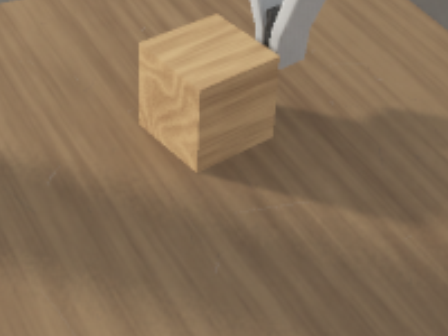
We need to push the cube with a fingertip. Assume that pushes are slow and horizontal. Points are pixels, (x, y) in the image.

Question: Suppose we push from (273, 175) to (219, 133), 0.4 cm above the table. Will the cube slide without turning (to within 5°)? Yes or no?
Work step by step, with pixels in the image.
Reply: In the image, it goes mostly left.
The center of mass is at (206, 91). Projected to the push's height, it's at (205, 122).
The push's line passes through the center of mass.
Pushing left, through the center of mass, slides it with almost no turn.
Answer: Yes
